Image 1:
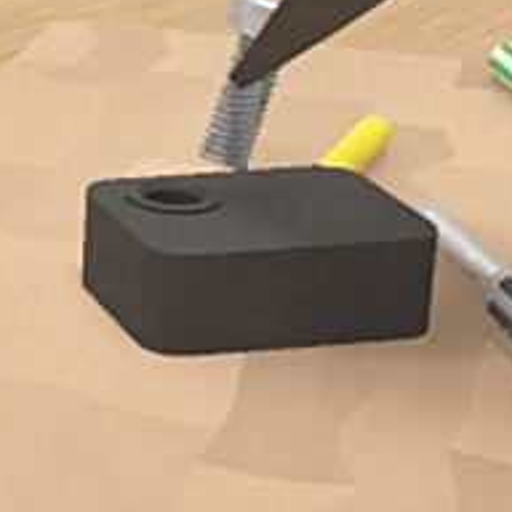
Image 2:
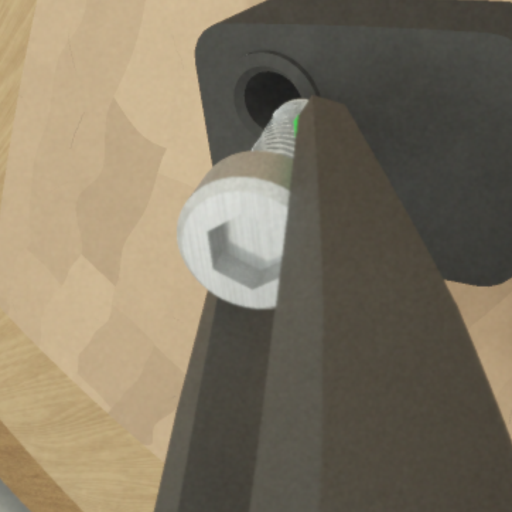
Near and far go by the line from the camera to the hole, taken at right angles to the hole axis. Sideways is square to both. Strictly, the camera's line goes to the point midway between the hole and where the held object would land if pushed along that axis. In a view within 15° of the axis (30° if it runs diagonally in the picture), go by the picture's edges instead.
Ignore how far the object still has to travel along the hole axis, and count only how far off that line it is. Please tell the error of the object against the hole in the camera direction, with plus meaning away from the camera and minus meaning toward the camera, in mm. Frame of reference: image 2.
-10.9 mm
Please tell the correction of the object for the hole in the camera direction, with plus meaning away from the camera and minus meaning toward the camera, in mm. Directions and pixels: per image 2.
+10.9 mm
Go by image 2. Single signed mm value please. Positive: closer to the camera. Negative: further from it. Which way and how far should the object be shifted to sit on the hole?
-10.9
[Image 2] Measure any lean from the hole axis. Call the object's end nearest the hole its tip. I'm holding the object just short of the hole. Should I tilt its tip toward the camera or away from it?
Toward the camera.
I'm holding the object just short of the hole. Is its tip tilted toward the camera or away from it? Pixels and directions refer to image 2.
Away from the camera.
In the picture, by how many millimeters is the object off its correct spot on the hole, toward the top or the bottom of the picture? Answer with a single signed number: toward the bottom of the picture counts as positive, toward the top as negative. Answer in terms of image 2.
+9.7 mm
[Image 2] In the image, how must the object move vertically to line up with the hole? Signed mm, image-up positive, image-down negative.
+9.7 mm
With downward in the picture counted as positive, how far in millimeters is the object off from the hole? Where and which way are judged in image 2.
+9.7 mm
